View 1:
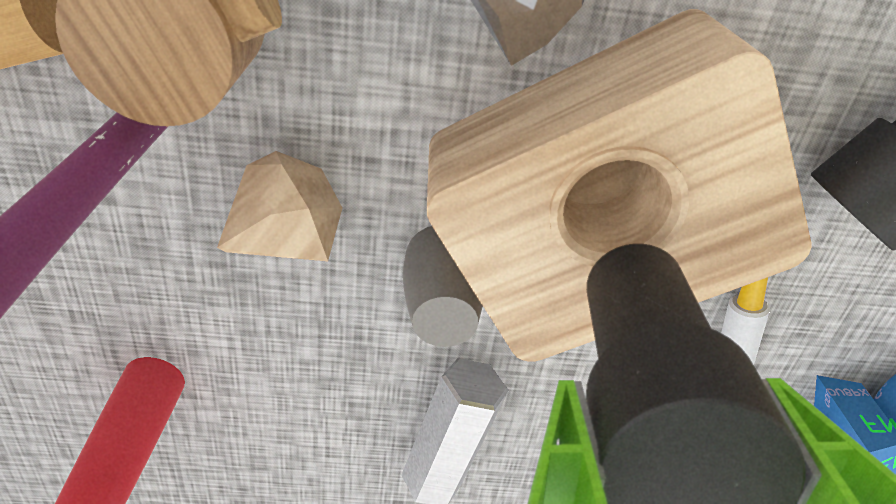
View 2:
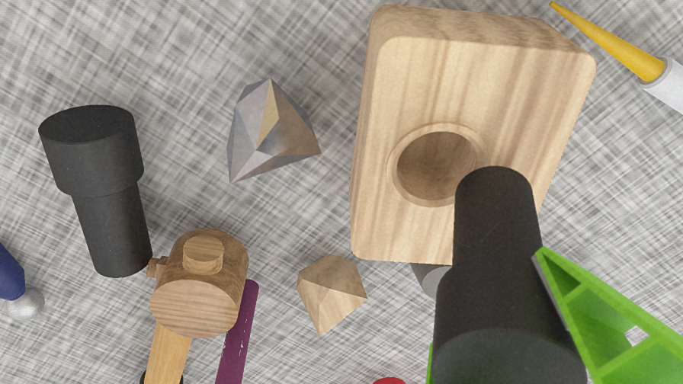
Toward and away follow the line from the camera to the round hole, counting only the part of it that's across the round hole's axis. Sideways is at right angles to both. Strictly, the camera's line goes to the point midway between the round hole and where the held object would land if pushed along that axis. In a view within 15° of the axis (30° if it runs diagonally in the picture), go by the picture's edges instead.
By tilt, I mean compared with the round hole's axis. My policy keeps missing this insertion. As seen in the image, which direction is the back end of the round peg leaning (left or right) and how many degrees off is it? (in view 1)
Left, 2 degrees
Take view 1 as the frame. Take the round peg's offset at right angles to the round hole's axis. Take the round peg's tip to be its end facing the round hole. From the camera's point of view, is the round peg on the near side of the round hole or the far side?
The far side.
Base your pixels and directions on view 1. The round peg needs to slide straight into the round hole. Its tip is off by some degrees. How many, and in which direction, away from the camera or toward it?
13 degrees, away from the camera.
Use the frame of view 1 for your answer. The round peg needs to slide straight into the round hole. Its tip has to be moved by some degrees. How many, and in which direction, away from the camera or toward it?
13 degrees, toward the camera.
